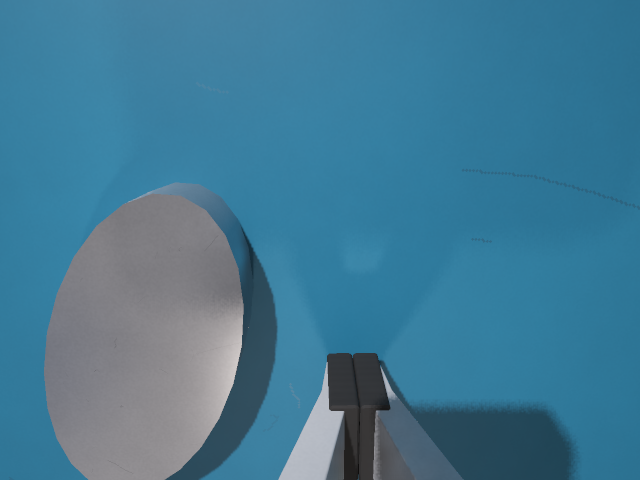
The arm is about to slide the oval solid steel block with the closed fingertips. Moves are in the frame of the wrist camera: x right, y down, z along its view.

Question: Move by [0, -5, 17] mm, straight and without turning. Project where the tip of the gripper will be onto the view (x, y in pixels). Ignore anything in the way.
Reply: [347, 355]

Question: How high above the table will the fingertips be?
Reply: -9 mm

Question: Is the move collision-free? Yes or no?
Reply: No

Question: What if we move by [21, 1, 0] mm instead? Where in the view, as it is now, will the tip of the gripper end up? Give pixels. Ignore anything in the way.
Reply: [418, 388]
